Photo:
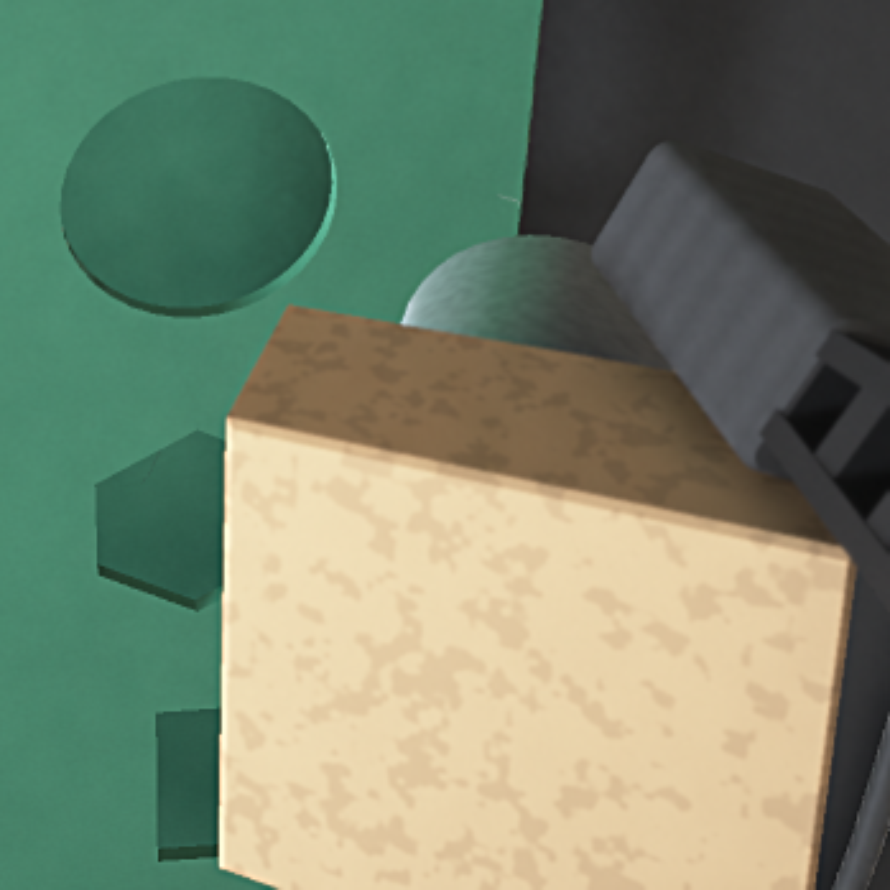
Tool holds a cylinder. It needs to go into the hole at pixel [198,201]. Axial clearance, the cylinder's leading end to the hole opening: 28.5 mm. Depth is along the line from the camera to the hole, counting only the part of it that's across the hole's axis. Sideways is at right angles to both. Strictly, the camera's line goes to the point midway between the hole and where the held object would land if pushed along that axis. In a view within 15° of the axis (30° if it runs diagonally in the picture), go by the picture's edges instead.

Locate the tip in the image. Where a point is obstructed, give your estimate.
(548, 365)
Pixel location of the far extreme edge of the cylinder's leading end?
(589, 482)
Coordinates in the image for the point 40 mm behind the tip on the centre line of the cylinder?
(510, 634)
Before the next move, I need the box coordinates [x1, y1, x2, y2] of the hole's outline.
[60, 77, 336, 317]
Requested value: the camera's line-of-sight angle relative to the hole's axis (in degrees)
33.1°
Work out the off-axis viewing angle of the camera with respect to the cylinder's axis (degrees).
26.8°
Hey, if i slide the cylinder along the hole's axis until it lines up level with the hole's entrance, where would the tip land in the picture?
(442, 203)
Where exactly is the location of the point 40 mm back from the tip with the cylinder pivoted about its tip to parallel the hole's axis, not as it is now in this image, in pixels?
(798, 747)
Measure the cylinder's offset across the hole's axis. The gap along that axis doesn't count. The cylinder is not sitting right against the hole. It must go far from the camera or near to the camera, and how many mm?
Near to the camera, by 13 mm.
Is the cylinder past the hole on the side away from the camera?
Yes
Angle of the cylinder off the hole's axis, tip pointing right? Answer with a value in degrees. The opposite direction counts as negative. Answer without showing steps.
+19.9
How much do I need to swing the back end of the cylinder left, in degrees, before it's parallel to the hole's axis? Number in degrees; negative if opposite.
-19.9
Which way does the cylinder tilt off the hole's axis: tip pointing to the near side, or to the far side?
Far side
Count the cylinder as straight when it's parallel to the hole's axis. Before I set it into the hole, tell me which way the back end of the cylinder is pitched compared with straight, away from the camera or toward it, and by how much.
Toward the camera by 20.8°
